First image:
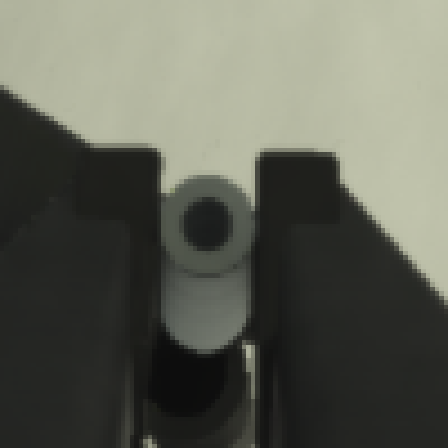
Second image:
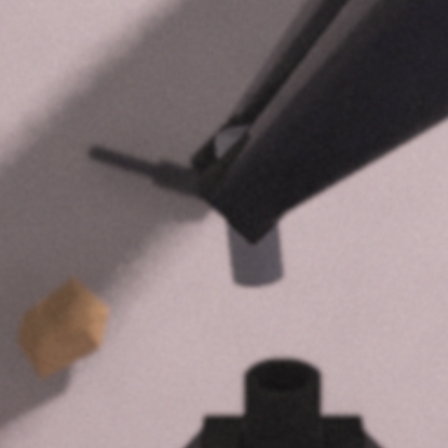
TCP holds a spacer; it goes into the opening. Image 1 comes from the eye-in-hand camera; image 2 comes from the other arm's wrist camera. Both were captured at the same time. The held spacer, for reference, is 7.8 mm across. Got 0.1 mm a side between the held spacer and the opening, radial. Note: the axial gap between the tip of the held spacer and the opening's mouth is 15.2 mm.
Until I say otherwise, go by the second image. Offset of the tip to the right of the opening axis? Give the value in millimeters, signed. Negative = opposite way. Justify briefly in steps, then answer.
Tip at (258, 277), opening at (282, 376)
Gap along the axis ≈ 15.2 mm
Pushed straight in, it lands at (259, 370)
Its miss has a component of 23.8 px left
Scale that way ≈ 6.61 px/mm
Offset = 23.8 / 6.61 = 3.6 mm
Answer: -3.6

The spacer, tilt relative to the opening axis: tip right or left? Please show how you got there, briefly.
Tip at (258, 277)
20 mm back along its center line: (243, 145)
If it were straight, that would be at (257, 145)
The difference has a component of 13.6 px left
At about 7.03 px/mm, that's 13.6 / 7.03 = 1.9 mm
Its tail end leans asin(1.9 / 20) = 5° that way, so its tip points right
Answer: right

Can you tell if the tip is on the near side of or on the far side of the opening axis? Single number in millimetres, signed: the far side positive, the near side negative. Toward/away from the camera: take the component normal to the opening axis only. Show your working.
Tip at (258, 277), opening at (282, 376)
Gap along the axis ≈ 15.2 mm
Pushed straight in, it lands at (259, 370)
Its miss has a component of 7.0 px to the far side
Scale that way ≈ 3.44 px/mm
Offset = 7.0 / 3.44 = 2.0 mm
Answer: 2.0

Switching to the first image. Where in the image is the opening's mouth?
(184, 369)

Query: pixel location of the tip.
(205, 303)

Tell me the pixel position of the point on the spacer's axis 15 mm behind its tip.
(206, 251)

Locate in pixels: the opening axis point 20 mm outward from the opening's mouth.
(170, 334)

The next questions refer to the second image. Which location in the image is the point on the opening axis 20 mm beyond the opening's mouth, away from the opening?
(282, 251)

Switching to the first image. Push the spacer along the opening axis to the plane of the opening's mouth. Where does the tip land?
(212, 332)

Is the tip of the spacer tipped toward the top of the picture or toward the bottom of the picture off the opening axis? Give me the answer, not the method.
down

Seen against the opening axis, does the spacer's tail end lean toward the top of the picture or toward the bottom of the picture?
up
